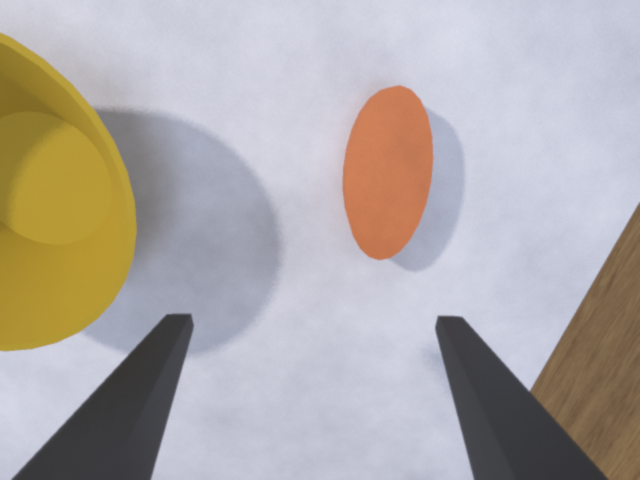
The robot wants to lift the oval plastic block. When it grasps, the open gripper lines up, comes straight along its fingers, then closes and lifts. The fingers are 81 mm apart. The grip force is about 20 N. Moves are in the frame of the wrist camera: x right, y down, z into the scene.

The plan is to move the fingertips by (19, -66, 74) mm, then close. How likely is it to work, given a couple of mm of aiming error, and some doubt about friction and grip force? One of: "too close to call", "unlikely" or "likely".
too close to call

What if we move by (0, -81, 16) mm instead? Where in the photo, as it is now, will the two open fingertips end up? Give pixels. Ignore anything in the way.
(206, 94) and (423, 97)

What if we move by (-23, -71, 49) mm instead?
(177, 142) and (354, 145)

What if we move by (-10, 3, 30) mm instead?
(192, 312) and (390, 314)

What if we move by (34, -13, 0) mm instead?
(293, 280) and (536, 282)
